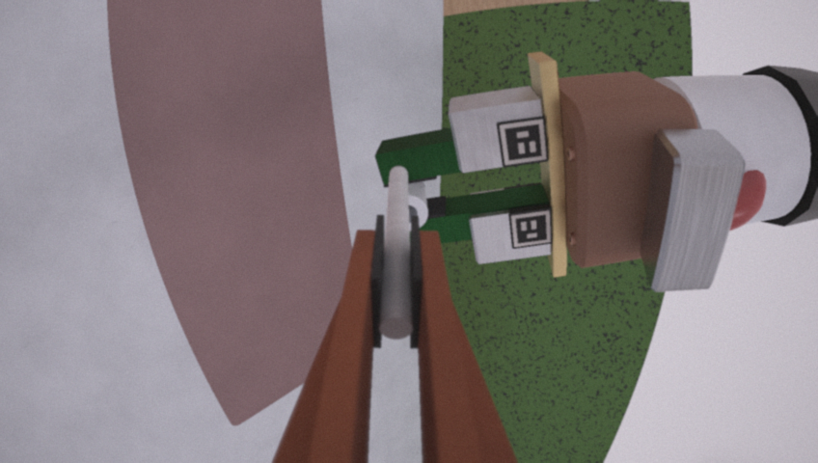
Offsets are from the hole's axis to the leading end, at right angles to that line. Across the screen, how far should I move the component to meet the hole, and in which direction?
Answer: 3 mm to the right
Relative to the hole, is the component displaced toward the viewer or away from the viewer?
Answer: Toward the viewer
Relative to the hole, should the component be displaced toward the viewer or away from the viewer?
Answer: Away from the viewer
